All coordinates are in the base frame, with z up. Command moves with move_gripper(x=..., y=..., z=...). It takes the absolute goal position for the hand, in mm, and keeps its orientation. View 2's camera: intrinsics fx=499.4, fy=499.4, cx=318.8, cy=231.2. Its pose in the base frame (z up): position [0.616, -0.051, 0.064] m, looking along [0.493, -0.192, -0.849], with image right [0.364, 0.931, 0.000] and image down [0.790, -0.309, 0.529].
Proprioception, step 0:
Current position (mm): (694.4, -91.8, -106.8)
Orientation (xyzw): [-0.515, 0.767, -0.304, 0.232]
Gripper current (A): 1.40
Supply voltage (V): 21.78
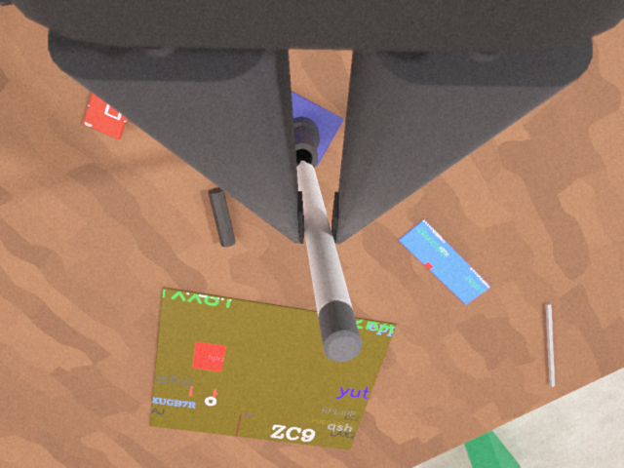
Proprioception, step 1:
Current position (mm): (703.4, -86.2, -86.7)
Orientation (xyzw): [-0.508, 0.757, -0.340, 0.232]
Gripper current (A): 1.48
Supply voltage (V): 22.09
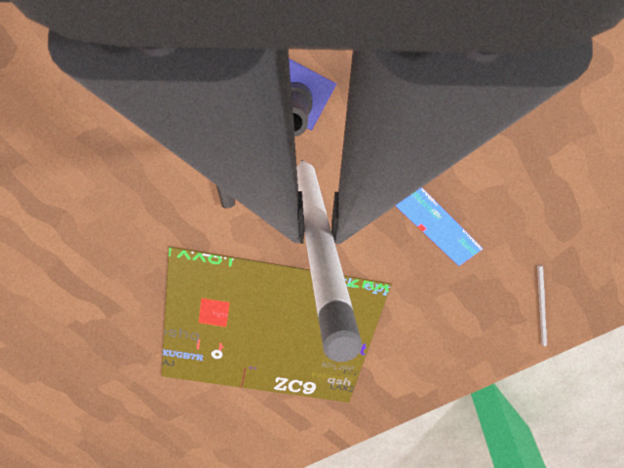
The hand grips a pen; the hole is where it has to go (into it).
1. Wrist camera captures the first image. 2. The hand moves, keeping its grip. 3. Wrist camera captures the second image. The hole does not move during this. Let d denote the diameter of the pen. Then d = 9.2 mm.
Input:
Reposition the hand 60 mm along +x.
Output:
move_gripper(x=763.4, y=-86.2, z=-86.7)

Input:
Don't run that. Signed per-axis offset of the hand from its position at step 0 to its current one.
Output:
(9.0, 5.6, 20.1)
